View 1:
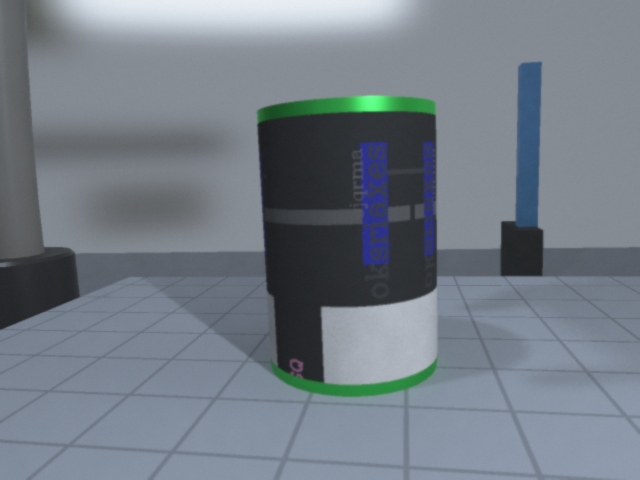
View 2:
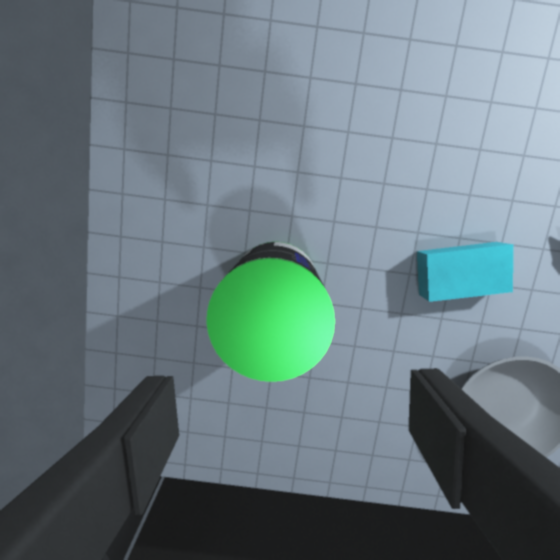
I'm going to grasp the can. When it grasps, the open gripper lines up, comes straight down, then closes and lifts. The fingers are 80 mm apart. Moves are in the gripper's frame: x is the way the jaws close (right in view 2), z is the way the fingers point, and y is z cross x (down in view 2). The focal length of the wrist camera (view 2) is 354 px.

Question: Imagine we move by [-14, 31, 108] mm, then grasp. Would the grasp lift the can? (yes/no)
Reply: no

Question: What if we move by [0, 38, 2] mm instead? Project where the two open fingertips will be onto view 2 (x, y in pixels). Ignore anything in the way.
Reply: [188, 495] and [403, 490]
